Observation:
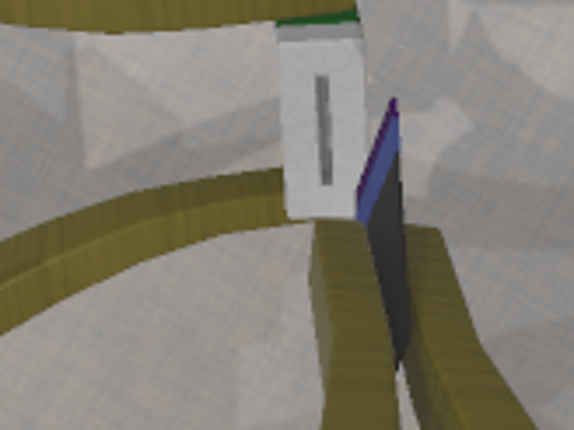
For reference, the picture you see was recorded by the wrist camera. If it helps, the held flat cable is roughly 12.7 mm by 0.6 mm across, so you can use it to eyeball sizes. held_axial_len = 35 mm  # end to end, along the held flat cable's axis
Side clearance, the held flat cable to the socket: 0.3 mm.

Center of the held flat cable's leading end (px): (375, 146)
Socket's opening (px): (325, 132)
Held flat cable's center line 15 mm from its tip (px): (378, 235)
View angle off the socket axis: 27°
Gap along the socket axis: 5.0 mm

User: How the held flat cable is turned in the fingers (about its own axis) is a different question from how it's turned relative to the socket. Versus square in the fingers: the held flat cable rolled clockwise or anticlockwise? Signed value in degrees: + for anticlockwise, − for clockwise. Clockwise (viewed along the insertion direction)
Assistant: -10

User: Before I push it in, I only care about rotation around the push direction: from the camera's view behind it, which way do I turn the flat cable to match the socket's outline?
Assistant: Counterclockwise

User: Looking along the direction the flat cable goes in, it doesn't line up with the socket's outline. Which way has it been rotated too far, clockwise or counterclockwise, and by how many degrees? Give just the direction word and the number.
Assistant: clockwise 19

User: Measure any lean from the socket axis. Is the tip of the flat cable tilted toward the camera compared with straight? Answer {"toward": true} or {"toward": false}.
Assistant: {"toward": true}

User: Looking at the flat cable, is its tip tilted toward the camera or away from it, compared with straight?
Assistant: toward

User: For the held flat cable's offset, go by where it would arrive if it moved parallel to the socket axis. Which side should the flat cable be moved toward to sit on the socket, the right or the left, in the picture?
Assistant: left

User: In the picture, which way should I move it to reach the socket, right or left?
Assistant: left

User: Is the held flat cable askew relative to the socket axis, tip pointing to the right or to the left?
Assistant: Right

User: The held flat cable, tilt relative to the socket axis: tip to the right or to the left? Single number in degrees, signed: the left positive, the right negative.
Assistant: -5
